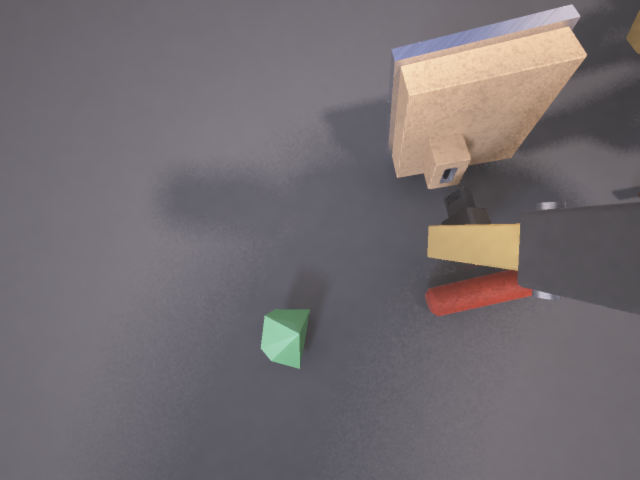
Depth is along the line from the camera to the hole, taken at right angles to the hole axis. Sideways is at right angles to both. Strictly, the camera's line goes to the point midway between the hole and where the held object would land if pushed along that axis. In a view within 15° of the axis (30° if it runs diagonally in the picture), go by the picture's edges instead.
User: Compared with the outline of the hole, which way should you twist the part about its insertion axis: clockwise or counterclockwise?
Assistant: Twist it counterclockwise.
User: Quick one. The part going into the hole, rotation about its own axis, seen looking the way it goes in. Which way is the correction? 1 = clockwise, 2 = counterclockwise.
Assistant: 2
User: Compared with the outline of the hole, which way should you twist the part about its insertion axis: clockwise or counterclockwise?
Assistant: Twist it counterclockwise.
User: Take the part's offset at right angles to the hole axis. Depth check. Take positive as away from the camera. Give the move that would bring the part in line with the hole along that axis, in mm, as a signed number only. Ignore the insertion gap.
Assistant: +4.3
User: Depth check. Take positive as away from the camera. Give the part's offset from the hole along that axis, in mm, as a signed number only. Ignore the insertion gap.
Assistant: -4.3
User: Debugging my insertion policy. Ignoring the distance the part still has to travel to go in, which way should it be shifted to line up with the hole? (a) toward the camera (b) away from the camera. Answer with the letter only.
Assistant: b
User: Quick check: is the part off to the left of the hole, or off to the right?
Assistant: It's off to the right.
